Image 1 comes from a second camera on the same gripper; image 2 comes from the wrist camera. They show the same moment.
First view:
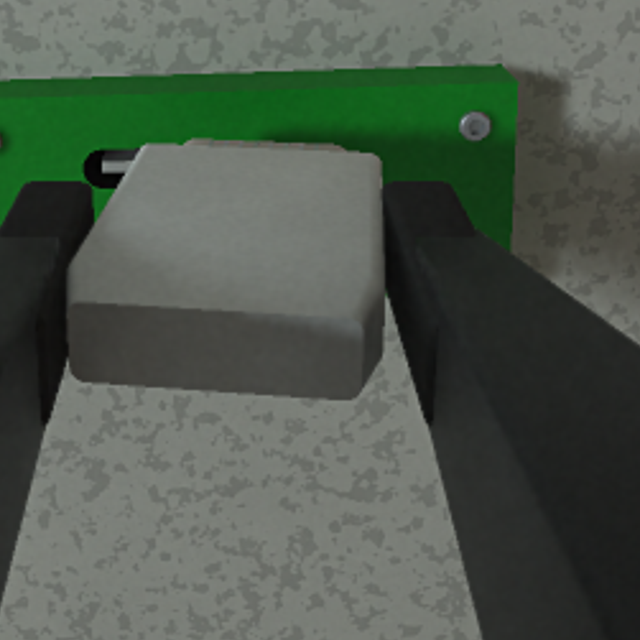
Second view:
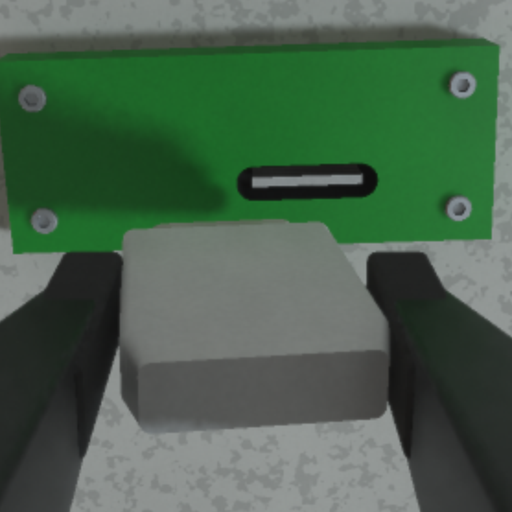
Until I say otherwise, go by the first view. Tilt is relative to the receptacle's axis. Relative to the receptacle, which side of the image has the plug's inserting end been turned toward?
Right

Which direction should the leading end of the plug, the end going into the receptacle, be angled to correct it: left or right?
left
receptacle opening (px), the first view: [164, 167]

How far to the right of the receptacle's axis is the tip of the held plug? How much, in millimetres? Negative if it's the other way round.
12

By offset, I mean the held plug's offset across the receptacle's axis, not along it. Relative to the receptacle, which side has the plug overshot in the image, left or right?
Right
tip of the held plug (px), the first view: [264, 159]
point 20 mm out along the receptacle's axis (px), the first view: [153, 231]
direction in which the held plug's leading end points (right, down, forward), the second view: [-0.12, -0.25, 0.96]
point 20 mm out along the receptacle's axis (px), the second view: [317, 225]
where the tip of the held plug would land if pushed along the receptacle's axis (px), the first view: [262, 131]
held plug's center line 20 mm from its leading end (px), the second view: [237, 293]
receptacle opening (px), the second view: [307, 182]
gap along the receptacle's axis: 10 mm
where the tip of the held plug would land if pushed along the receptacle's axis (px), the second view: [223, 213]
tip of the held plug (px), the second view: [221, 236]

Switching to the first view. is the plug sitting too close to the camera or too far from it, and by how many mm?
too close to the camera, 6 mm
